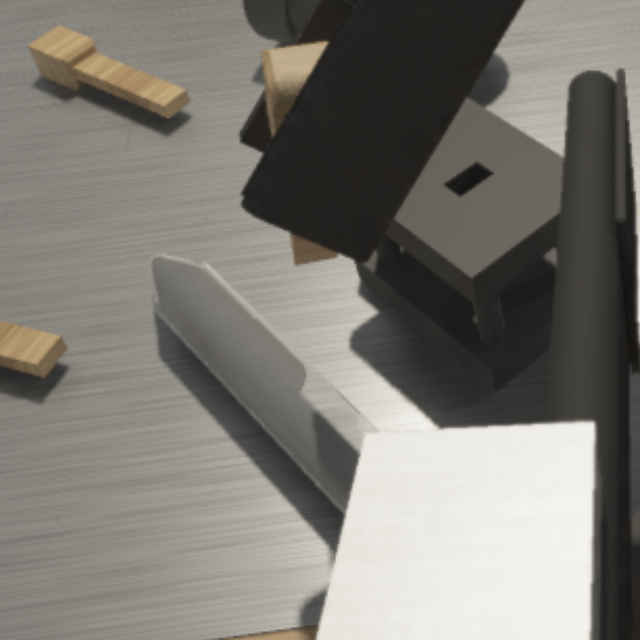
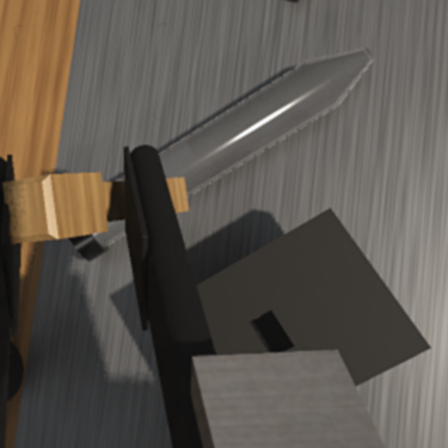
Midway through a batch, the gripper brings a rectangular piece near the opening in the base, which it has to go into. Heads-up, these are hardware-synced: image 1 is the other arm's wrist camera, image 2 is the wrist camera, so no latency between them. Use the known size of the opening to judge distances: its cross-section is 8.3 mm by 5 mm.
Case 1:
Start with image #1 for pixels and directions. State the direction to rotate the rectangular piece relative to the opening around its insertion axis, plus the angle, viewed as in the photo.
counterclockwise, 27°
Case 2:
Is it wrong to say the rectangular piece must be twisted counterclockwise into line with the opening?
No
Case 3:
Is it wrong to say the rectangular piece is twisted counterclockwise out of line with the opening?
Yes
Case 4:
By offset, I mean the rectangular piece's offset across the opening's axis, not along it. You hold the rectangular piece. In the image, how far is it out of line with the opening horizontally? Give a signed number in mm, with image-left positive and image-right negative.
+29.7 mm
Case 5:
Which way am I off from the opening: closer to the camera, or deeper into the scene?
Closer to the camera.
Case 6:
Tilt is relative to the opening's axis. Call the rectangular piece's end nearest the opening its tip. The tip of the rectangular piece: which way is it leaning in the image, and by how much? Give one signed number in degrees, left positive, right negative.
9°
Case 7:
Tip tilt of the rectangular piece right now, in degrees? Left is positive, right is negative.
+9°
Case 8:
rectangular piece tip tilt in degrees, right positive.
-9
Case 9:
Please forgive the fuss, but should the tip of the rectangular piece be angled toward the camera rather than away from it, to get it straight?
Yes
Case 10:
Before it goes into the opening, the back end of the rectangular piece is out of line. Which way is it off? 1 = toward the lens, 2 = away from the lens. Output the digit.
1
